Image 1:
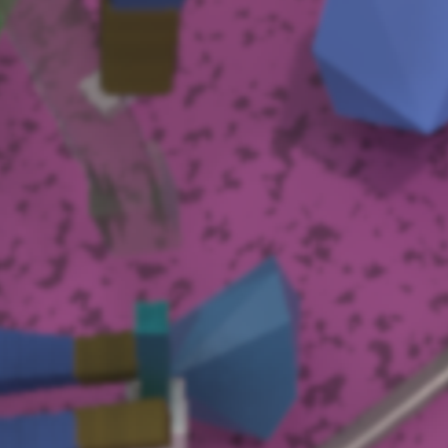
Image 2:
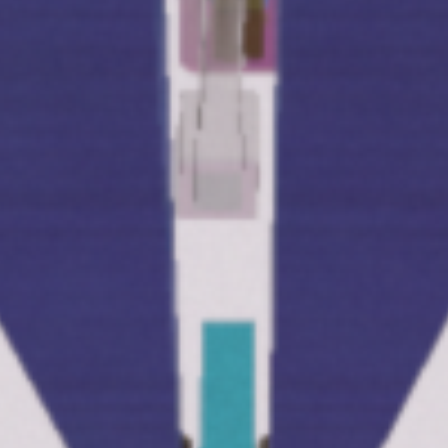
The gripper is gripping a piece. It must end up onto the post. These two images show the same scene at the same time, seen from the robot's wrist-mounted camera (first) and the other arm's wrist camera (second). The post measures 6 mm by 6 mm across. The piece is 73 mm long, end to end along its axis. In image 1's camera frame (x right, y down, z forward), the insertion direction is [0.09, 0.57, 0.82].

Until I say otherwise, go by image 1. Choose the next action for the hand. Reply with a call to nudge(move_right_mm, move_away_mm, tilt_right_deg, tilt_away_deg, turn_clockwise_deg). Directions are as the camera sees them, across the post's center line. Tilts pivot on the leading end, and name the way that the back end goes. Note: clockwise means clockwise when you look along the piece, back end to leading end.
nudge(0.0, -1.6, 10, 0, 0)
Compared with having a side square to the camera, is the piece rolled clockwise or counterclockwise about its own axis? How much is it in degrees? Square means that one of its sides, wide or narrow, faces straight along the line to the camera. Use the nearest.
20 degrees clockwise
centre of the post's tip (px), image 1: (151, 317)
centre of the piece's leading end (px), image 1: (145, 222)
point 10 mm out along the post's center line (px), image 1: (149, 293)
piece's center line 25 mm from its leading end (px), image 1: (107, 143)
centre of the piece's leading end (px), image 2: (217, 191)
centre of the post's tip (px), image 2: (228, 341)
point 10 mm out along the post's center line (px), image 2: (229, 291)
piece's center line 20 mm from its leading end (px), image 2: (220, 95)
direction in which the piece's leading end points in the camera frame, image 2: [-0.01, 0.81, -0.59]
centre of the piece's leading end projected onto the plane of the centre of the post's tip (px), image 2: (214, 341)
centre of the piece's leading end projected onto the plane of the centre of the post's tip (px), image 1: (150, 308)
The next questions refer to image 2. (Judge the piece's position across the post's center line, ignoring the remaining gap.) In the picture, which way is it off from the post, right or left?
left
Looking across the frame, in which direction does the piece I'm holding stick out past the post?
To the left.
